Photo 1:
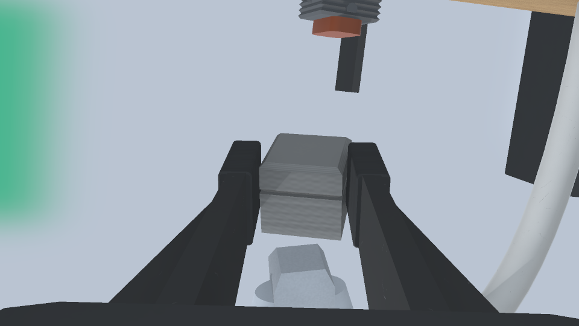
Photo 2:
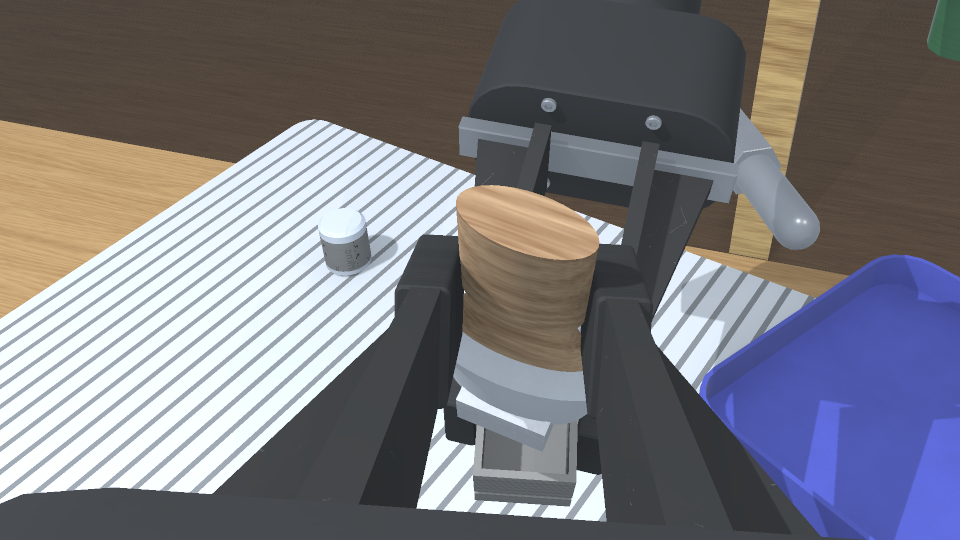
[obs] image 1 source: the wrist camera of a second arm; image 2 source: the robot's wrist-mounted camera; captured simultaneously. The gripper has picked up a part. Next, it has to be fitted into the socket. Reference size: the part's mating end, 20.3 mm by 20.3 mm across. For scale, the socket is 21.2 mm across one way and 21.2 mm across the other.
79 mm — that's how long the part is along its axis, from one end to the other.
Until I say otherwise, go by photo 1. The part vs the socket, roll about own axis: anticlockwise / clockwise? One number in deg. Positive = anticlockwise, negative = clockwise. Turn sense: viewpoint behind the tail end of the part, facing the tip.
-19
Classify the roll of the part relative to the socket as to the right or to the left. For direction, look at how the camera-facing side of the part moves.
Right
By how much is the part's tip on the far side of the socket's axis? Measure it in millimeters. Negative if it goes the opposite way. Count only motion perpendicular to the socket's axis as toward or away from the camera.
0.5
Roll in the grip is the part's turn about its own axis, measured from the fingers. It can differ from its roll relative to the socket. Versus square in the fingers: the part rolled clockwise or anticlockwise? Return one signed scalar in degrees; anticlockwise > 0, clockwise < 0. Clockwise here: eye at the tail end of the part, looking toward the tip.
-19
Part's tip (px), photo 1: [300, 258]
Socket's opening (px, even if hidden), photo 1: [307, 215]
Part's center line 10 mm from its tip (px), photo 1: [300, 281]
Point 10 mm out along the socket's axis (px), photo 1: [308, 240]
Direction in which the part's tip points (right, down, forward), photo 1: [-0.02, -0.89, -0.45]
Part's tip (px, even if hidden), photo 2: [516, 403]
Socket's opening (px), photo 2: [526, 429]
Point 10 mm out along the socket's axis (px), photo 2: [528, 415]
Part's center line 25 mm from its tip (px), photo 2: [519, 359]
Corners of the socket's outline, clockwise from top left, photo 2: [487, 386], [570, 392], [568, 474], [481, 468]
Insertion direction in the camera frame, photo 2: [0.02, 0.49, 0.87]
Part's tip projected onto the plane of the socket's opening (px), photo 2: [515, 428]
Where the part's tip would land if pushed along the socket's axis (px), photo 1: [299, 214]
